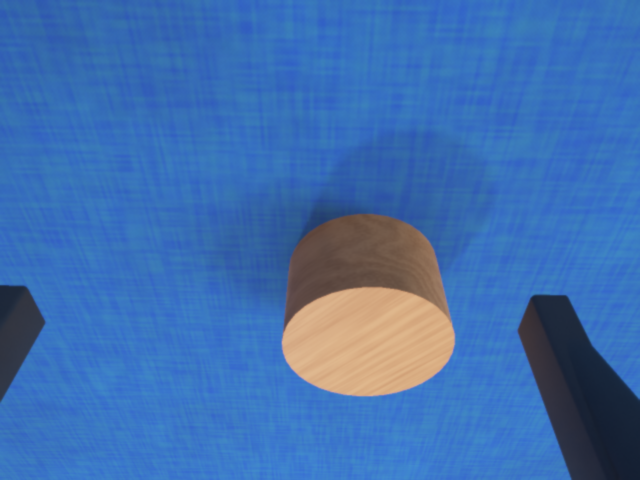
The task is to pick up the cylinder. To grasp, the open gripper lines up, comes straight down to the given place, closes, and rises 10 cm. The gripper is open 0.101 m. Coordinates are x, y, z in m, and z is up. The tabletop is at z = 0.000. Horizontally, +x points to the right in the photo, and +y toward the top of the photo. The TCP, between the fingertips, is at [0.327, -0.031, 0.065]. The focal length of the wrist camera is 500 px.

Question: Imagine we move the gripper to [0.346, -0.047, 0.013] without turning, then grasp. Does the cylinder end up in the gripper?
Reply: No.

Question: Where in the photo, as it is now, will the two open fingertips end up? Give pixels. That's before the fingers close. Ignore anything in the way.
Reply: [190, 214] and [518, 220]
